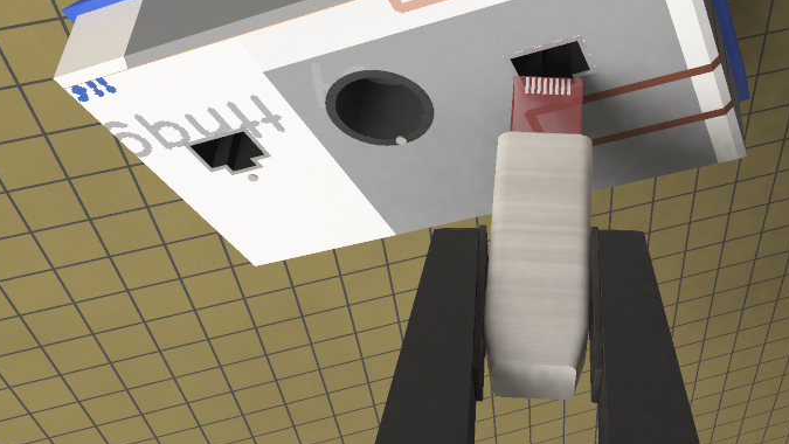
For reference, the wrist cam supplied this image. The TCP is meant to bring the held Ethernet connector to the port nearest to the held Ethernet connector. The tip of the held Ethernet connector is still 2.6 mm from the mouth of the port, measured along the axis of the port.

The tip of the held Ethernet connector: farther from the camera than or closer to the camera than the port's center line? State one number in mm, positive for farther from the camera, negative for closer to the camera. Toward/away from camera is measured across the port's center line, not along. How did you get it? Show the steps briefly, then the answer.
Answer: Tip at [548, 89], port at [550, 64]
Gap along the axis ≈ 2.6 mm
Pushed straight in, it lands at [548, 78]
Its miss has a component of 14.2 px farther from the camera
Scale that way ≈ 4.27 px/mm
Offset = 14.2 / 4.27 = 3.3 mm
So: 3.3

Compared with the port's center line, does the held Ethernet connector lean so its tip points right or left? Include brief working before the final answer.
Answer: Tip at [548, 89]
50 mm back along its center line: [535, 351]
If it were straight, that would be at [548, 343]
The difference has a component of 13.0 px left
At about 6.93 px/mm, that's 13.0 / 6.93 = 1.9 mm
Its tail end leans asin(1.9 / 50) = 2° that way, so its tip points right
So: right

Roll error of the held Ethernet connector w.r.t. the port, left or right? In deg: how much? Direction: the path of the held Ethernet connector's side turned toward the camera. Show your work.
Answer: Across its tip, its midline runs from [514, 88] to [581, 90]
Matched to the port, that would run from [516, 96] to [580, 82]
So it's rolled about 21° right
So: right, 21 degrees

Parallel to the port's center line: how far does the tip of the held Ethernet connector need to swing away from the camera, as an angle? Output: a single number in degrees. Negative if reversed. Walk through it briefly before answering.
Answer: If it were straight, the held Ethernet connector would be seen about 45° from end-on
It's seen about 48° from end-on
Its tail end leans 48 - 45 = 3° farther from the camera, so its tip points closer to the camera
So: 3

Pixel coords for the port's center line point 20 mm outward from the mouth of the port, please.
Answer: [550, 154]

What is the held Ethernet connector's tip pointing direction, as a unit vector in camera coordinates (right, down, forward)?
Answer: [0.05, -0.86, 0.50]

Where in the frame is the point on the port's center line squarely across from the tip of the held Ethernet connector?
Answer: [550, 75]
